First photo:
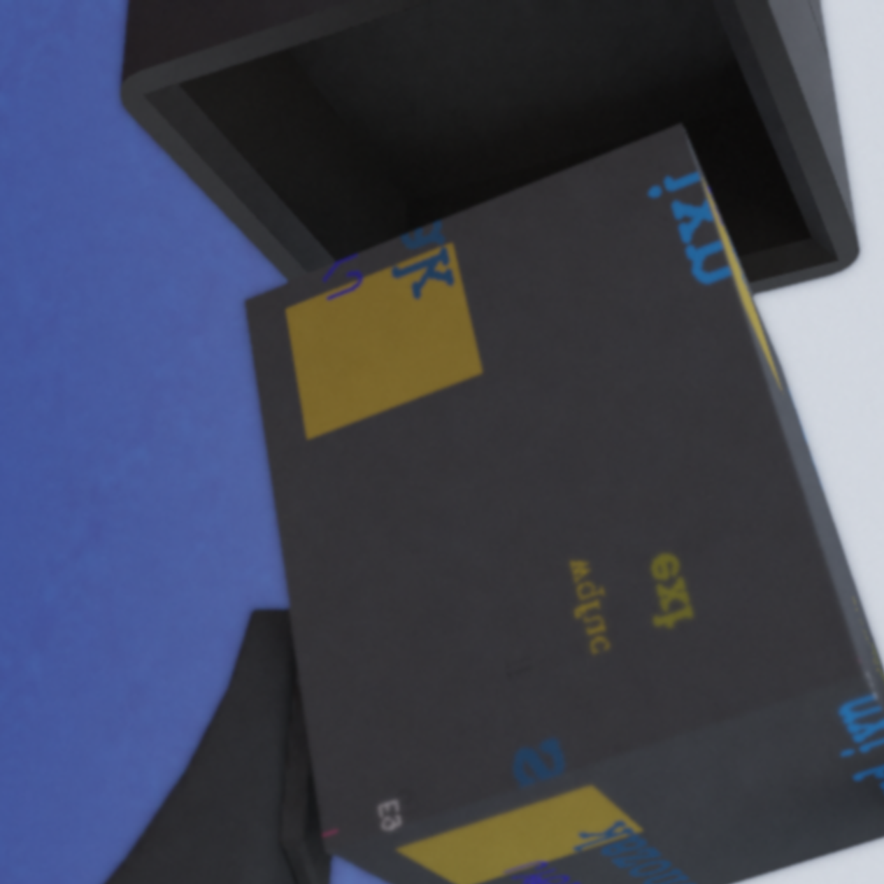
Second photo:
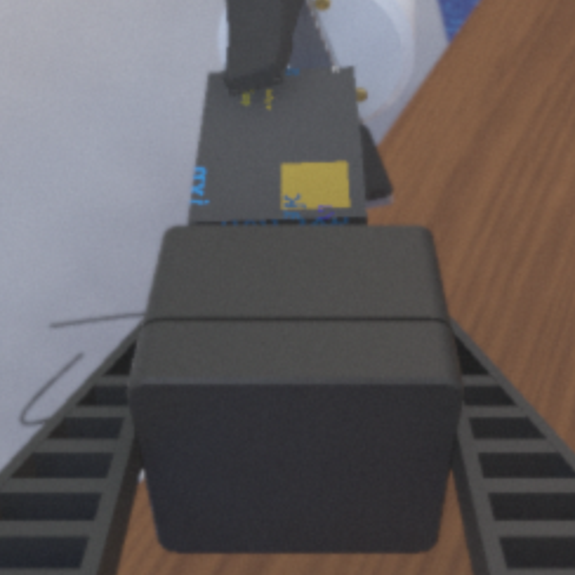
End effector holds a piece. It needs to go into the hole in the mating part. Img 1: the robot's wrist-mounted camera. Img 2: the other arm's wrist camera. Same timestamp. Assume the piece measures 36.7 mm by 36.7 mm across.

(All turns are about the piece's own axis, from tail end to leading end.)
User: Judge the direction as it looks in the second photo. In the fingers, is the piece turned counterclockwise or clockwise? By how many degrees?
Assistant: clockwise, 19 deg
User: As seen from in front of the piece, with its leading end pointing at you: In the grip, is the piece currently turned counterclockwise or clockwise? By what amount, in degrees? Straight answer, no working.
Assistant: clockwise, 19 deg
